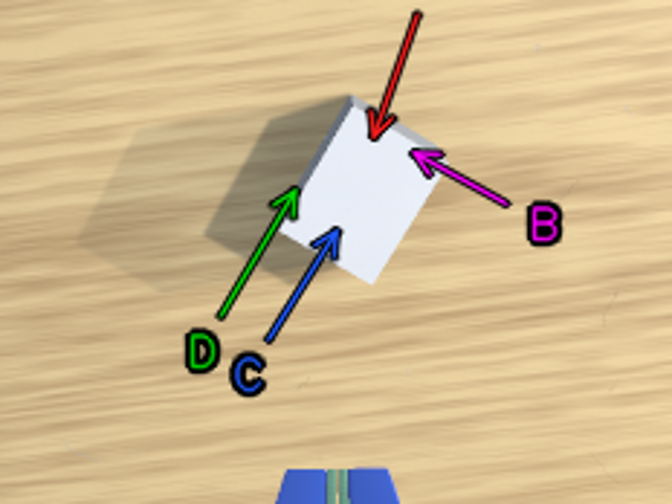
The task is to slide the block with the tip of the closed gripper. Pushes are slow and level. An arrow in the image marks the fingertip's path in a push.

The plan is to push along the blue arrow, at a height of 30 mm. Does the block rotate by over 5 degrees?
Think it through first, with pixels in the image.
The push goes from (268, 339) to (336, 231).
In the image, it goes mostly up.
The center of mass is at (361, 186). Projected to the push's height, it's at (362, 194).
The push's line passes through the center of mass.
Pushing up, through the center of mass, slides it with almost no turn.
Answer: No.
